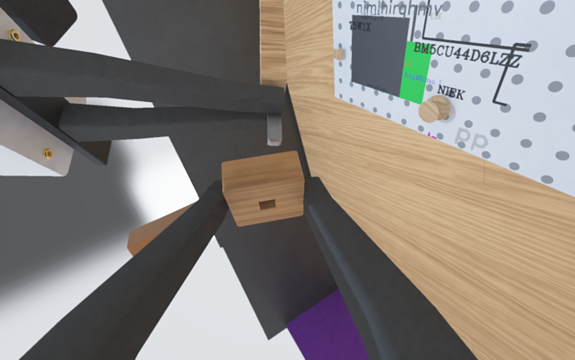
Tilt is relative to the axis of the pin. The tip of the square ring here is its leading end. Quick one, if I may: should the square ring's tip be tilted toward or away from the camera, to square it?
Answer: Toward
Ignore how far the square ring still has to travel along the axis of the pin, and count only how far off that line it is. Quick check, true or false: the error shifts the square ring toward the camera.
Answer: False
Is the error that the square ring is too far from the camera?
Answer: Yes
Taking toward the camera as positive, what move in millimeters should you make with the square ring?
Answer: 1.7 mm
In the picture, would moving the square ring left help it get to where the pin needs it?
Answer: No
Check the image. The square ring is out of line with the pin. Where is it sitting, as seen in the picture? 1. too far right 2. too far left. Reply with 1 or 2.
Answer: 2
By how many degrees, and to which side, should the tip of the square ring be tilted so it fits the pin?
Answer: 7° to the right
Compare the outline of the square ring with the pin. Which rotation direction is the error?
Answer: Counterclockwise
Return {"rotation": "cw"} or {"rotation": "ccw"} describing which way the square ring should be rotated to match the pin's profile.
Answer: {"rotation": "cw"}
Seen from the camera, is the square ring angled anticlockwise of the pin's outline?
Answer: Yes
